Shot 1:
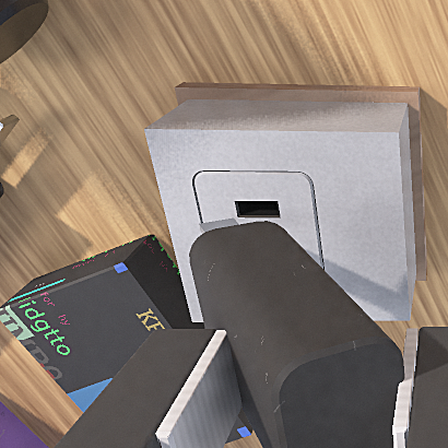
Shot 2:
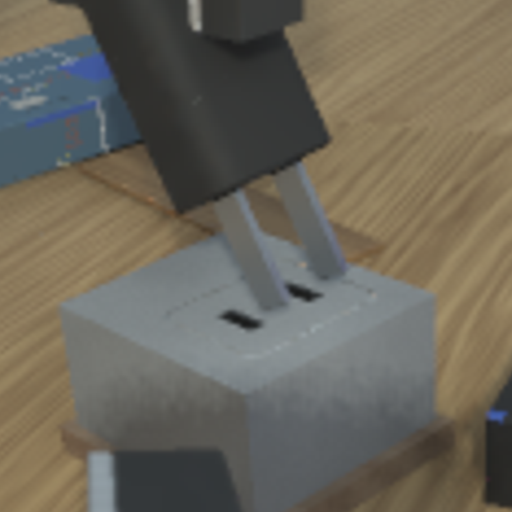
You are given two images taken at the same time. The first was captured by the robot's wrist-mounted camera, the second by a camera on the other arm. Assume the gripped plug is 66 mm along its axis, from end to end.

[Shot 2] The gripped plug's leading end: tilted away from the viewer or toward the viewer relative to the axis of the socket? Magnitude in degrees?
21 degrees toward
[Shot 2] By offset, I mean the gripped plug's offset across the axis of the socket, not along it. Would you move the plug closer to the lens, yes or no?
No
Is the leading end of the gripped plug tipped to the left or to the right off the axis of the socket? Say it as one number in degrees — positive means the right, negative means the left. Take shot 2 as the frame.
21
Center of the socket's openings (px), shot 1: [263, 239]
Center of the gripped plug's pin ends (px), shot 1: [223, 254]
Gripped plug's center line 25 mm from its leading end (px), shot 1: [258, 304]
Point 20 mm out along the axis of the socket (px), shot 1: [234, 285]
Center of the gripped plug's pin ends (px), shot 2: [306, 291]
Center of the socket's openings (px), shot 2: [270, 305]
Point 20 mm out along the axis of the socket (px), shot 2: [262, 186]
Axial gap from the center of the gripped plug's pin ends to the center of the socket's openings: 4.0 mm
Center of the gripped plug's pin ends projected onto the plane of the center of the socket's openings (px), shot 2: [307, 314]
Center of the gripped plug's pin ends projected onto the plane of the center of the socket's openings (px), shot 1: [229, 246]
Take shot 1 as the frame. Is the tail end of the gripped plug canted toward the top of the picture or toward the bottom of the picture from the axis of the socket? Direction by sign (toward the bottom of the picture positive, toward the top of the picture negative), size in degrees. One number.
-1
